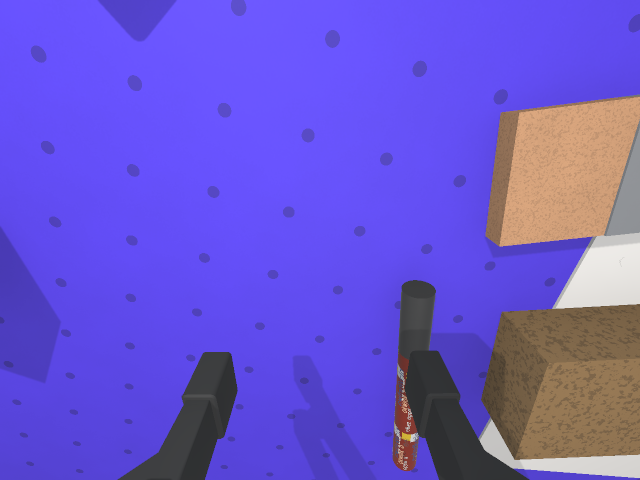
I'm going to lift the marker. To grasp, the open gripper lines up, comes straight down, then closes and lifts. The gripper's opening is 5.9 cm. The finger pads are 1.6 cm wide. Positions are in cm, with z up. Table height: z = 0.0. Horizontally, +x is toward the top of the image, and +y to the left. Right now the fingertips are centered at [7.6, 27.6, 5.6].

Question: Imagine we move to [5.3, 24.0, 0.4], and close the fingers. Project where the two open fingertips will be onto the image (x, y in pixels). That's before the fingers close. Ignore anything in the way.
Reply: [332, 321] and [440, 321]

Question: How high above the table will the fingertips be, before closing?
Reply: 0.4 cm

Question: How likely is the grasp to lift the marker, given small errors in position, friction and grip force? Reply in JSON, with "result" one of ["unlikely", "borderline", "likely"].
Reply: {"result": "likely"}

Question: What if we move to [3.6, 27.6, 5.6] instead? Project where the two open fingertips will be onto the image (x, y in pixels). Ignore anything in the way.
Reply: [247, 443] and [394, 443]

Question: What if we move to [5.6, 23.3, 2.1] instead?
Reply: [349, 341] and [471, 340]

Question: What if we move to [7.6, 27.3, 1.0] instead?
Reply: [266, 294] and [386, 293]
